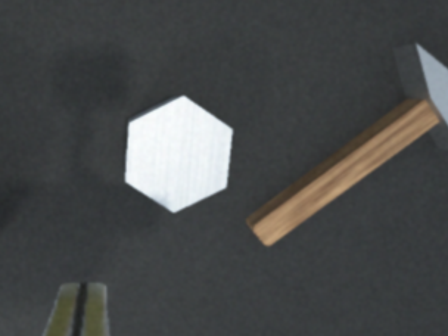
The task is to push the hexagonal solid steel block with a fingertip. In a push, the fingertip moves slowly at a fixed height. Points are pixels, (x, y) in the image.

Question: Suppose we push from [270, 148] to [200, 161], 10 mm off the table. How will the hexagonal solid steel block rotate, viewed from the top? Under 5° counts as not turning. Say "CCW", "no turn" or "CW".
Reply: CW
